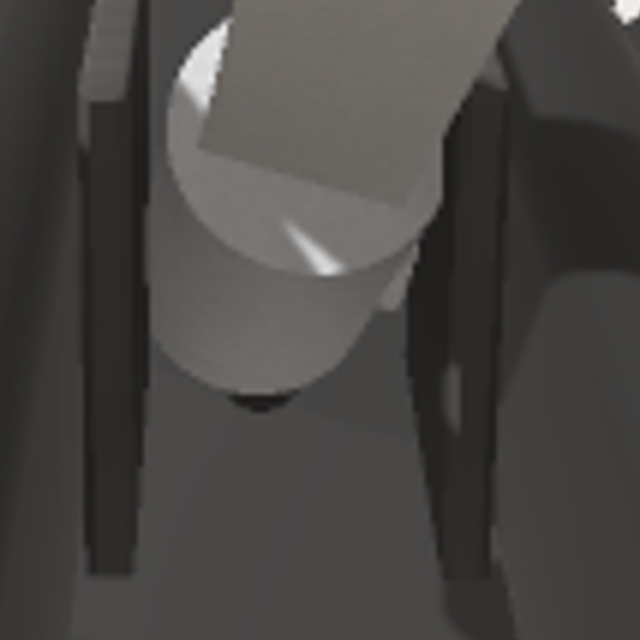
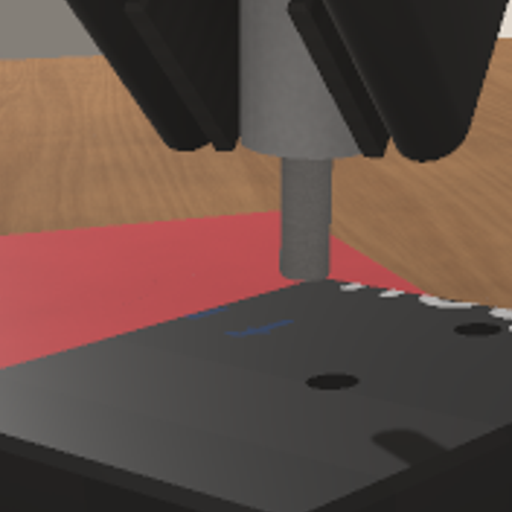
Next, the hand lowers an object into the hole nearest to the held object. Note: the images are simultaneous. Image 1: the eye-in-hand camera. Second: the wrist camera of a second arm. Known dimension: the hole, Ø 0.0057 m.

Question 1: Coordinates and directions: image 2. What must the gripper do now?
Tilt the object's upper end 3.6° left and 4.6° away from the camera, pivoting on its lower end. Shift the object 2.4 mm right. Then push it straight in.
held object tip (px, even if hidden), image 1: (230, 336)
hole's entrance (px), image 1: (259, 368)
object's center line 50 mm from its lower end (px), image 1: (358, 13)
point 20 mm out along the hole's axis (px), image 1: (266, 270)
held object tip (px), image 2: (304, 274)
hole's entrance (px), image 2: (332, 381)
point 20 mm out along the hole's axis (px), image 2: (324, 188)
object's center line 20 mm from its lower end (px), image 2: (308, 72)
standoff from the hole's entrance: 11.5 mm
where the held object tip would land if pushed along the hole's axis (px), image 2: (309, 383)
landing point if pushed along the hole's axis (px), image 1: (229, 388)

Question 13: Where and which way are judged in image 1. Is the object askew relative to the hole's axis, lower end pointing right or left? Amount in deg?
left, 5.4°

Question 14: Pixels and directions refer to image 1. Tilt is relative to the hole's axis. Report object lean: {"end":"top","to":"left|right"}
{"end":"top","to":"right"}
